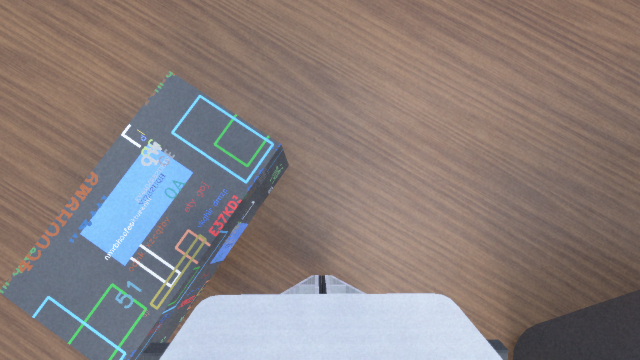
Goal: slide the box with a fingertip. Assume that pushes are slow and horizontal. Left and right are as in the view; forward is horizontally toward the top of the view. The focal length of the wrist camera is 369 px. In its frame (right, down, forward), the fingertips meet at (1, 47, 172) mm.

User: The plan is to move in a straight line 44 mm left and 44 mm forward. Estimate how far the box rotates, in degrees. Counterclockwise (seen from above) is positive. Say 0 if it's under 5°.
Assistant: 25
